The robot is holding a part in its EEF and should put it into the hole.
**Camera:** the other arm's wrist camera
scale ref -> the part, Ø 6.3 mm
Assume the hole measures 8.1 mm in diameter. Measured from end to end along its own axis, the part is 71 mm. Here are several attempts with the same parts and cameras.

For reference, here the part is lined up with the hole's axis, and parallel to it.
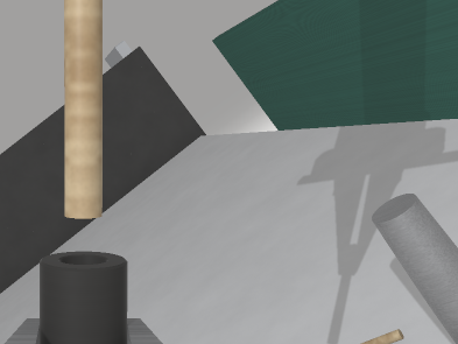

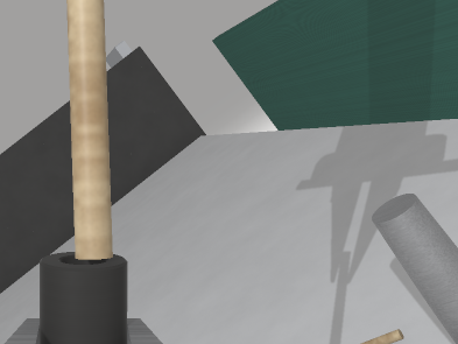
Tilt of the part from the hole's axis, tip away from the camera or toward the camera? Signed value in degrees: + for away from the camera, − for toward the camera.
-6
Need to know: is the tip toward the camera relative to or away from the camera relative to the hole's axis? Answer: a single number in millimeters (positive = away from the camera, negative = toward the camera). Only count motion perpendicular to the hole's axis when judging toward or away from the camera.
-1
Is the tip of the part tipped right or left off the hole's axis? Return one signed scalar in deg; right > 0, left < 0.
2

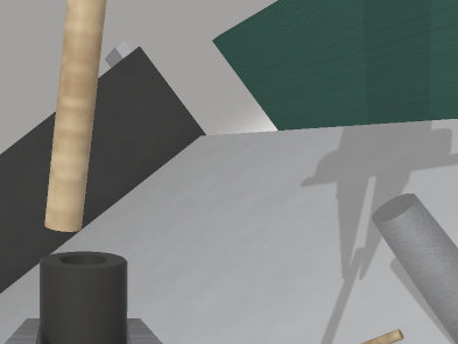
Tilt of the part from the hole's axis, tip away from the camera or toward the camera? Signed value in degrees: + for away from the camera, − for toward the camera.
5
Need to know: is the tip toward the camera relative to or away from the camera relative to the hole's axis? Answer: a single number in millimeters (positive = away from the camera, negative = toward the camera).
1
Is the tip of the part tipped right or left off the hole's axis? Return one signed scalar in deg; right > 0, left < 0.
-6

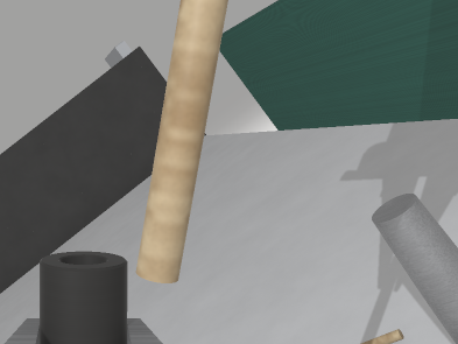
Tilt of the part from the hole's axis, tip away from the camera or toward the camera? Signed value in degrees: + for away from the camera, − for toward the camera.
6
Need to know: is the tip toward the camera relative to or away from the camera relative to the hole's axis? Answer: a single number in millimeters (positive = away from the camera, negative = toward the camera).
-14
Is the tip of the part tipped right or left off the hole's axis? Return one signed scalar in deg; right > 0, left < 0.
-8
